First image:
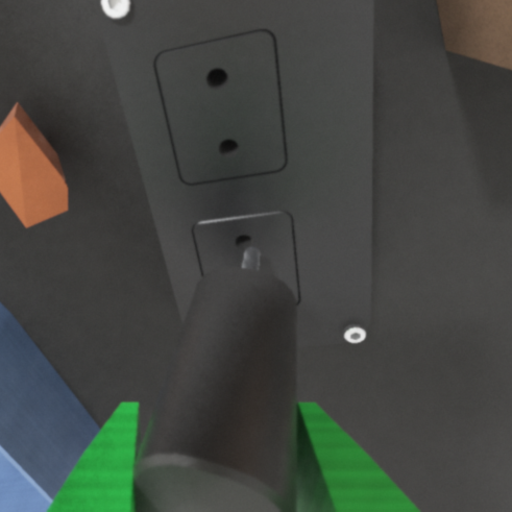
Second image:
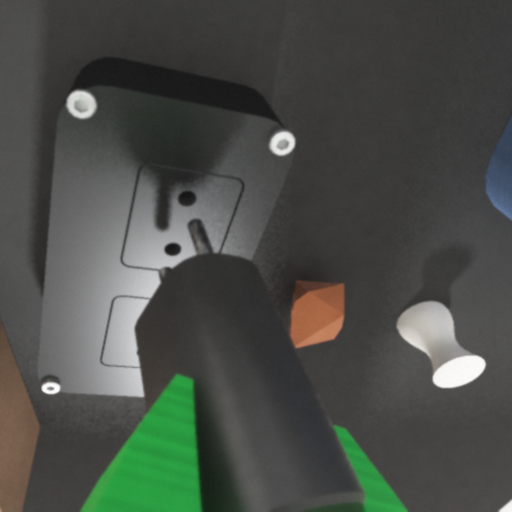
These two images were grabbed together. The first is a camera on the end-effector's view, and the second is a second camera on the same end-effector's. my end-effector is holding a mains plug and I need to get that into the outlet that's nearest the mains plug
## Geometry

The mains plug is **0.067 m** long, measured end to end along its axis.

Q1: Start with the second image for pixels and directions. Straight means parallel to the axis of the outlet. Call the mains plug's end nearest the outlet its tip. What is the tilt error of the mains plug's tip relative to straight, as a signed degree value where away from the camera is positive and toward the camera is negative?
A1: -6°
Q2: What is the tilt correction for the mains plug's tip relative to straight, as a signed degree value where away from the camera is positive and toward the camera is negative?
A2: +6°
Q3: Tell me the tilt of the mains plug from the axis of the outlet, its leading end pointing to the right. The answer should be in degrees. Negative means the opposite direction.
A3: -8
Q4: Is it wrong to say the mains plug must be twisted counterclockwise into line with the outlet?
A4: No
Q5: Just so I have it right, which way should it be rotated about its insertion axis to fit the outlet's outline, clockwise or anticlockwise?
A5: Anticlockwise
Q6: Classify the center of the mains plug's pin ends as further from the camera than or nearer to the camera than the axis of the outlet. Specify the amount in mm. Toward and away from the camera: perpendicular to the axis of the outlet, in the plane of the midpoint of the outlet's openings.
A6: Further, 2 mm
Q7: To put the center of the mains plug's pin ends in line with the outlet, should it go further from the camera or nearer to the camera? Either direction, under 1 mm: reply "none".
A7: Nearer
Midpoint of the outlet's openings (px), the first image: [247, 266]
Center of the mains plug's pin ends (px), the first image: [249, 278]
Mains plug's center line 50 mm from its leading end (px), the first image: [223, 435]
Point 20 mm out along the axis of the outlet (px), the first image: [252, 311]
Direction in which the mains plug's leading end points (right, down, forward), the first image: [0.28, -0.44, 0.86]
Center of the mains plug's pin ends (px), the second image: [179, 247]
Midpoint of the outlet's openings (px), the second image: [179, 225]
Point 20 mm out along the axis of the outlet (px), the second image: [184, 272]
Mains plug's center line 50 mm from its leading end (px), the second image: [234, 435]
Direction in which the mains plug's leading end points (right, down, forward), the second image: [-0.23, -0.60, 0.76]
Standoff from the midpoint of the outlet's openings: 8 mm
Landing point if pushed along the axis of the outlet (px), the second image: [177, 230]
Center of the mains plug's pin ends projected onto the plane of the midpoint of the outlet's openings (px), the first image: [247, 261]
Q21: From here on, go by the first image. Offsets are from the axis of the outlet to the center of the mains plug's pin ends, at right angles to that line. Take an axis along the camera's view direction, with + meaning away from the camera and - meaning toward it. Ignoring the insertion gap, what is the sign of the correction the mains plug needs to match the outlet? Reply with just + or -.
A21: +
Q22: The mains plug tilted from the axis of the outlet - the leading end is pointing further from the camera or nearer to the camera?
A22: Further
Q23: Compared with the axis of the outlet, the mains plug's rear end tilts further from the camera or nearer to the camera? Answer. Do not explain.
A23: Nearer
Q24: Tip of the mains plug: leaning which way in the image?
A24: Right
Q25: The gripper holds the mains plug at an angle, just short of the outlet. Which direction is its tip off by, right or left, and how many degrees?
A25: Right, 10 degrees
